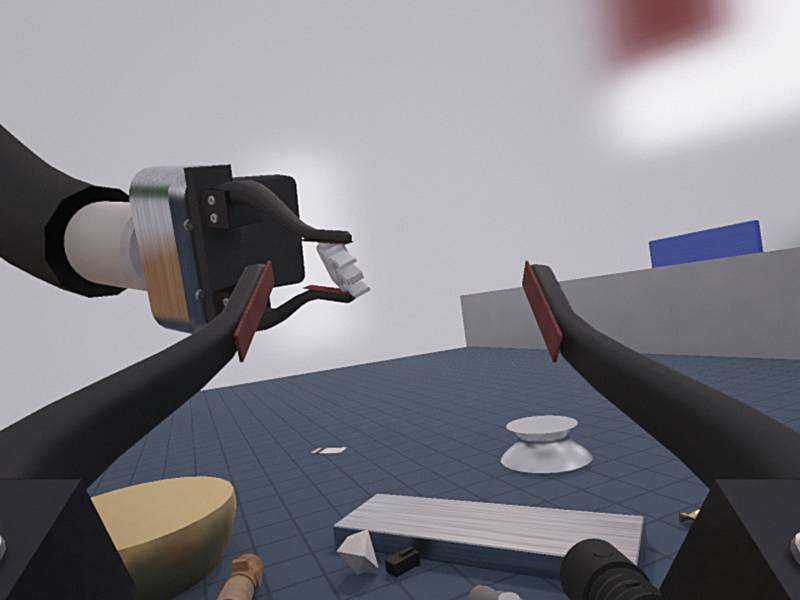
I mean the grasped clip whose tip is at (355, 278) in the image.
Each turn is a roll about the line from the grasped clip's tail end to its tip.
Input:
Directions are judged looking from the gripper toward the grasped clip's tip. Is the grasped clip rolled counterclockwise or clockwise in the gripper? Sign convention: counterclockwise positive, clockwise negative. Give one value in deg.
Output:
-21

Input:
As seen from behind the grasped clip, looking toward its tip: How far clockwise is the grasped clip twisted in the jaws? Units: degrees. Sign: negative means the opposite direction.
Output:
21

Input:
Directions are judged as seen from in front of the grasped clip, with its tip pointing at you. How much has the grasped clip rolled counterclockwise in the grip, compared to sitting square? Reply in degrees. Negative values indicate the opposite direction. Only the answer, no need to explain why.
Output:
21

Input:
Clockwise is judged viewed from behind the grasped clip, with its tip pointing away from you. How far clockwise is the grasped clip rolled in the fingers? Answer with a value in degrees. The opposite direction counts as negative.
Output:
21
